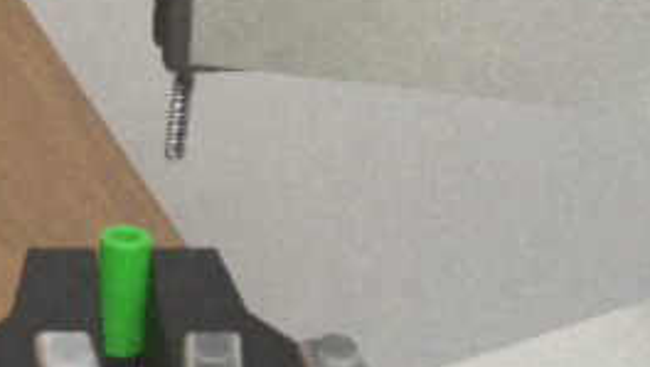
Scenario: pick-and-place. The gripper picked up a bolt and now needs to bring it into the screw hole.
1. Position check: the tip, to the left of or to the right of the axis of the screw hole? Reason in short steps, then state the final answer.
Tip at [173, 157], screw hole at [125, 234]
Gap along the axis ≈ 11.7 mm
Pushed straight in, it lands at [167, 235]
Its miss has a component of 41.9 px to the right
Scale that way ≈ 7.18 px/mm
Offset = 41.9 / 7.18 = 5.8 mm
Answer: Right
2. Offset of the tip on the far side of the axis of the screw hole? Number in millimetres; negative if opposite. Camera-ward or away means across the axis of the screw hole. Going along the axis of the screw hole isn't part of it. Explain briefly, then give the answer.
Tip at [173, 157], screw hole at [125, 234]
Gap along the axis ≈ 11.7 mm
Pushed straight in, it lands at [167, 235]
Its miss has a component of 3.2 px further from the camera
Scale that way ≈ 3.18 px/mm
Offset = 3.2 / 3.18 = 1.0 mm
Answer: 1.0
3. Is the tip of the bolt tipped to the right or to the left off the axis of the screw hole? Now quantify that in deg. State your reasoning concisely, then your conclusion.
Tip at [173, 157]
10 mm back along its center line: [182, 88]
If it were straight, that would be at [179, 88]
The difference has a component of 3.3 px to the right
At about 7.61 px/mm, that's 3.3 / 7.61 = 0.4 mm
Its tail end leans asin(0.4 / 10) = 2° that way, so its tip points to the left
Answer: Left, 2 deg
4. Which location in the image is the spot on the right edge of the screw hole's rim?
[138, 235]
